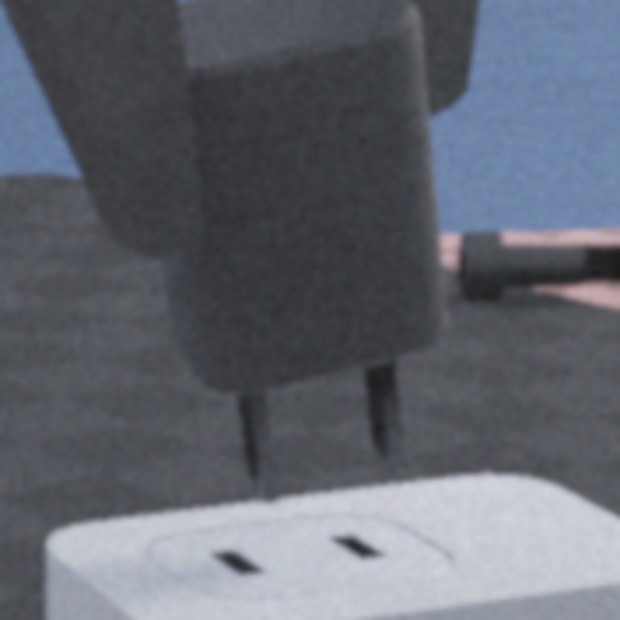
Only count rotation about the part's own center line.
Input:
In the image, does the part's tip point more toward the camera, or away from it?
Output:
Away
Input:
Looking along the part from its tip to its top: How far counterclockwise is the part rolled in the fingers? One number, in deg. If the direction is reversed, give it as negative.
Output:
27
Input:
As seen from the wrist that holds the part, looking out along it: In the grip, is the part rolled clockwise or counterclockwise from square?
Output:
Clockwise
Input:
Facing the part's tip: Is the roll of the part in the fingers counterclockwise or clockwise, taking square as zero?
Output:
Counterclockwise
